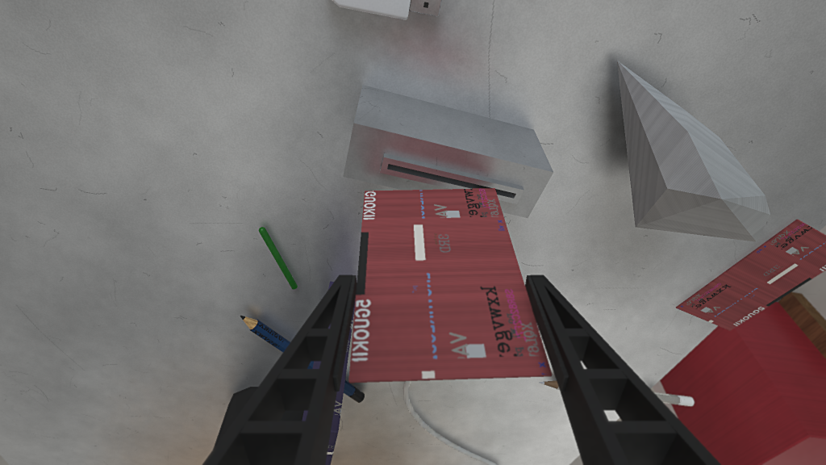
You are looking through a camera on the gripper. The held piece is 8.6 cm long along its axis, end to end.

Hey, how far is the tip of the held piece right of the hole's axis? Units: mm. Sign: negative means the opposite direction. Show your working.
Tip at (430,190), hole at (453,181)
Gap along the axis ≈ 2.7 mm
Pushed straight in, it lands at (429,186)
Its miss has a component of 23.5 px left
Scale that way ≈ 2.4 px/mm
Offset = 23.5 / 2.4 = 9.8 mm
=> -9.8
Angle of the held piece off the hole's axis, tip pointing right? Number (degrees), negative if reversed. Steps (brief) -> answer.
Tip at (430,190)
50 mm back along its center line: (439,279)
If it were straight, that would be at (434,277)
The difference has a component of 5.1 px right
At about 3.06 px/mm, that's 5.1 / 3.06 = 1.7 mm
Its tail end leans asin(1.7 / 50) = 2° that way, so its tip points left
=> -2
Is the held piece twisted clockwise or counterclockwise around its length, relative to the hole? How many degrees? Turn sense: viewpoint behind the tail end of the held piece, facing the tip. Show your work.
Across its tip, its midline runs from (368,191) to (491,188)
Matched to the hole, that would run from (369,177) to (487,201)
So it's rolled about 15° counterclockwise
=> 15° counterclockwise
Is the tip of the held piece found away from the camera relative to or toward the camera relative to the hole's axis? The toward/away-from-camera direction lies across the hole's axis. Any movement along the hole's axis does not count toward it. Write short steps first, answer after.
Tip at (430,190), hole at (453,181)
Gap along the axis ≈ 2.7 mm
Pushed straight in, it lands at (429,186)
Its miss has a component of 2.6 px away from the camera
Scale that way ≈ 2.0 px/mm
Offset = 2.6 / 2.0 = 1.3 mm
=> away
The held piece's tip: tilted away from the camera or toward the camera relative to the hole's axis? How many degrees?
1° toward
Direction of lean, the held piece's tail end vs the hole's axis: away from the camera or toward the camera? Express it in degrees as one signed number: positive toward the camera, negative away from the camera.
-1
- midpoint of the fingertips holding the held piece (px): (441,281)
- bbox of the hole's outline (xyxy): [387, 163, 516, 198]
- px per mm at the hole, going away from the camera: 2.0
